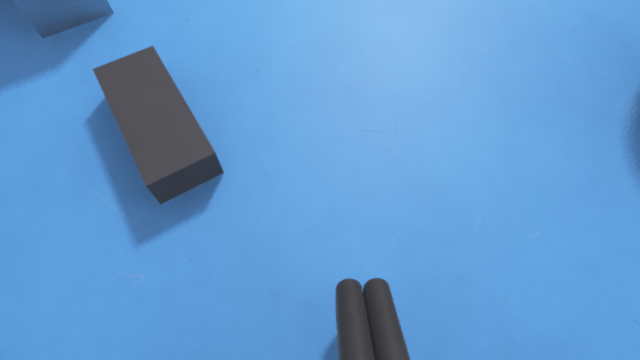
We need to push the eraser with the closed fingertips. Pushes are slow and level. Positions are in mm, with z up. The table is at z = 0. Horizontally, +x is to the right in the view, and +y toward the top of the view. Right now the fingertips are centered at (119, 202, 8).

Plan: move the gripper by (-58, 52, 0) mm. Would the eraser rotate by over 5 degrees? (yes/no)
no

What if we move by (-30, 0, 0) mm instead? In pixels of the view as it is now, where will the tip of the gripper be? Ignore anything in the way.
(250, 297)
